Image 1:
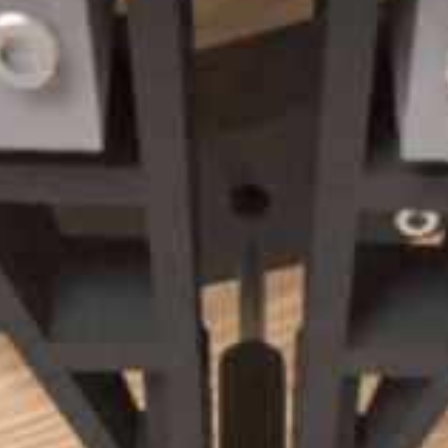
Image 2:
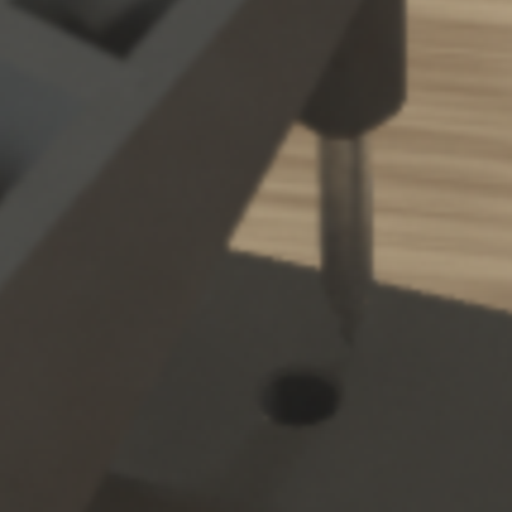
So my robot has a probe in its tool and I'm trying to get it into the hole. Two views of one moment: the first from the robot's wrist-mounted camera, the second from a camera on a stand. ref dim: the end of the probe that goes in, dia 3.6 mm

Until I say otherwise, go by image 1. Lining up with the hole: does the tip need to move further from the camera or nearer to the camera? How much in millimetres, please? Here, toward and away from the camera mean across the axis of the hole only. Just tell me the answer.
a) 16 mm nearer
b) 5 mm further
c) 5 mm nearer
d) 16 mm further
c

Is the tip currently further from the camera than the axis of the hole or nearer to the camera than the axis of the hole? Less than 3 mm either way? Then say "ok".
Further

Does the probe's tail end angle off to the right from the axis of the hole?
Yes

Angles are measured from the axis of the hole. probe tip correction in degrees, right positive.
2
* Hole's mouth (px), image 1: [250, 202]
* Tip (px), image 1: [252, 237]
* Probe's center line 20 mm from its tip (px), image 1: [252, 360]
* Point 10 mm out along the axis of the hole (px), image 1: [247, 262]
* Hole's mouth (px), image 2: [299, 395]
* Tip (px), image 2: [349, 343]
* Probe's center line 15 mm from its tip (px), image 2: [343, 161]
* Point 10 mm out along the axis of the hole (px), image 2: [296, 277]
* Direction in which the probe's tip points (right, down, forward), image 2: [0.02, 0.85, 0.53]
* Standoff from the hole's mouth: 1 mm
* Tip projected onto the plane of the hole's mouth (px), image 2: [349, 351]
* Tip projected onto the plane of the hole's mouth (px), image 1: [252, 233]

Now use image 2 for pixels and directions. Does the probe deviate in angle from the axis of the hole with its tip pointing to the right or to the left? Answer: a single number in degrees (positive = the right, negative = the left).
1
